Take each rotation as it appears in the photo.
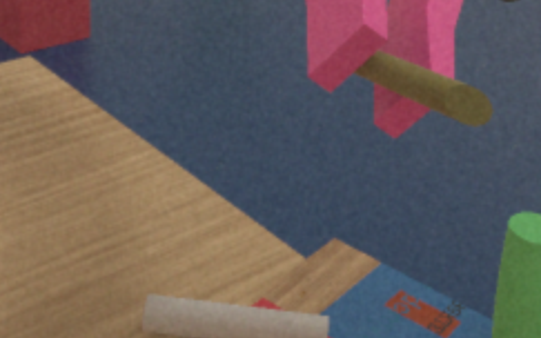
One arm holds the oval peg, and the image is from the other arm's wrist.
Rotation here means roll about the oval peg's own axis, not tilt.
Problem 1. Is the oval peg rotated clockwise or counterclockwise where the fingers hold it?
Counterclockwise
